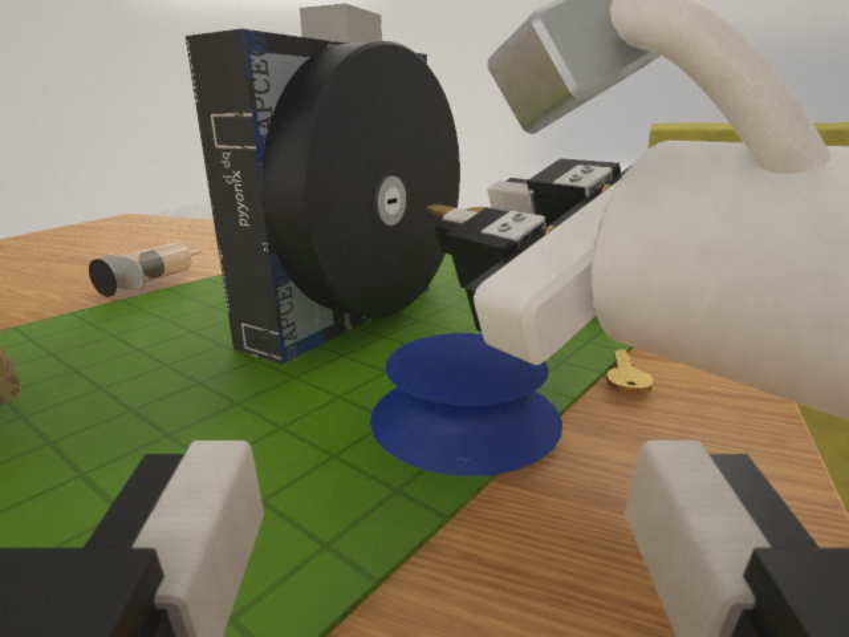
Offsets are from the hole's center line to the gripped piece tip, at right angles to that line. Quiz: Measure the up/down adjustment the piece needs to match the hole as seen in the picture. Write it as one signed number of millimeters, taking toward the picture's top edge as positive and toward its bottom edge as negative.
+2 mm
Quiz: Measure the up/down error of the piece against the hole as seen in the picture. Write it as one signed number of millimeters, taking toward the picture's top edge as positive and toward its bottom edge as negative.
-2 mm
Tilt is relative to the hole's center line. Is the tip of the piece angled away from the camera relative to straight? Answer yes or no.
yes
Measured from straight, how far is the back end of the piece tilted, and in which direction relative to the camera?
18°, toward the camera
